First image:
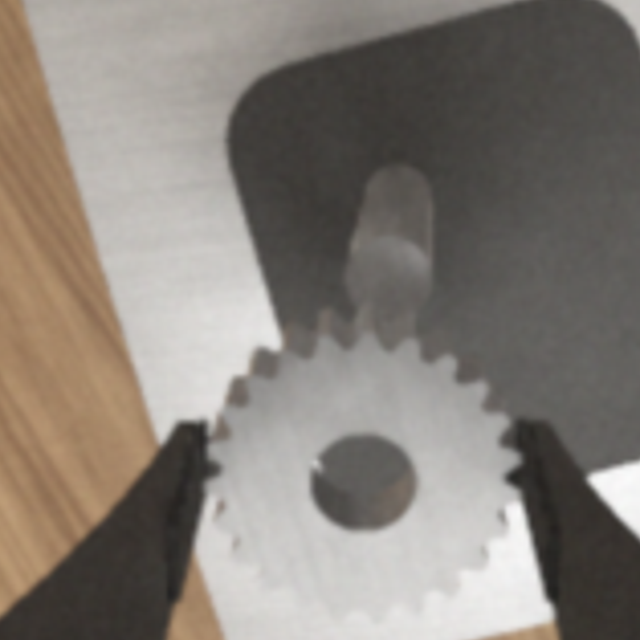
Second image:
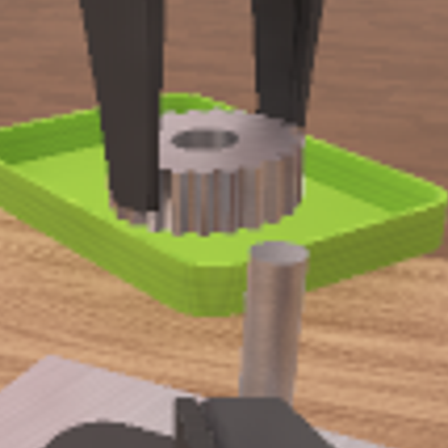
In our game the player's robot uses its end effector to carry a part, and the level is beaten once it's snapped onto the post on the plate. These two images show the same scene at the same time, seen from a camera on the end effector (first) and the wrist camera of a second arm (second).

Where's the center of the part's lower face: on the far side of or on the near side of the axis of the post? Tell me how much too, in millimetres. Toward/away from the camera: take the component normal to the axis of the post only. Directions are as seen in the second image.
14.0 mm to the far side
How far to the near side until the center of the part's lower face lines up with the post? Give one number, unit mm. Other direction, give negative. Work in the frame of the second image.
14.0
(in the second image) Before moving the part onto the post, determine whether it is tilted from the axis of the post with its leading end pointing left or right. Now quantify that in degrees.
3.1 deg right
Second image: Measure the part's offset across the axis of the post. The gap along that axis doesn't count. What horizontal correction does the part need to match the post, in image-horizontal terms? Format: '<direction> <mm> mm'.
right 13.3 mm
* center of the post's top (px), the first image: (388, 279)
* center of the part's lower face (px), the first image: (363, 448)
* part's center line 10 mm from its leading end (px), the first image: (363, 481)
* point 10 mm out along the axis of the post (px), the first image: (385, 299)
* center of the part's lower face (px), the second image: (204, 199)
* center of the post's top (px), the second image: (278, 252)
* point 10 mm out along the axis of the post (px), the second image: (283, 194)
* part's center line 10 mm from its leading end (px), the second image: (204, 143)
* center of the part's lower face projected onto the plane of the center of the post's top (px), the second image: (203, 217)
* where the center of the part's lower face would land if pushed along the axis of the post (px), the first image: (364, 438)
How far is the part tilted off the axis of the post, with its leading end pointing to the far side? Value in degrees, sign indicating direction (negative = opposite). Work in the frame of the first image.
-1.7
